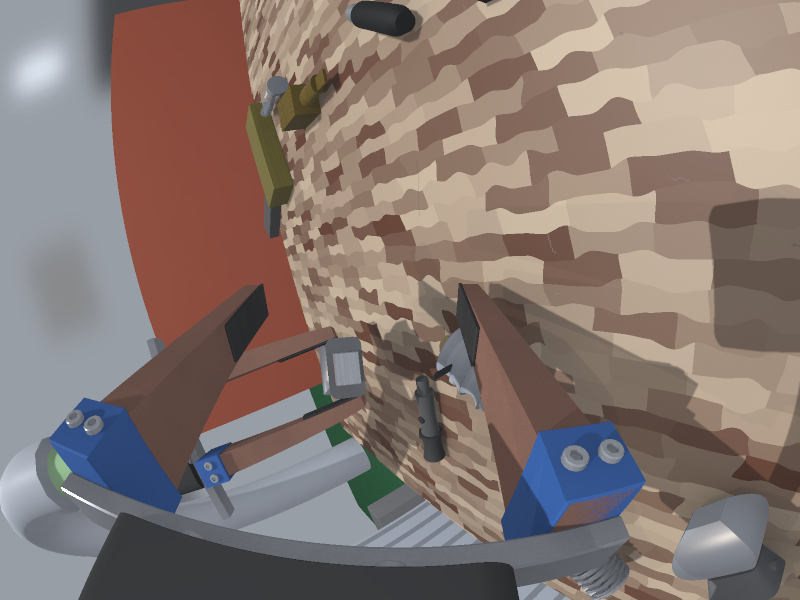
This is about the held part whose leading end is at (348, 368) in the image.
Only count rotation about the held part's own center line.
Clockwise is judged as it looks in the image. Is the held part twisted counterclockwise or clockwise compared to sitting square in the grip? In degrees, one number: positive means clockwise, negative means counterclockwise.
17
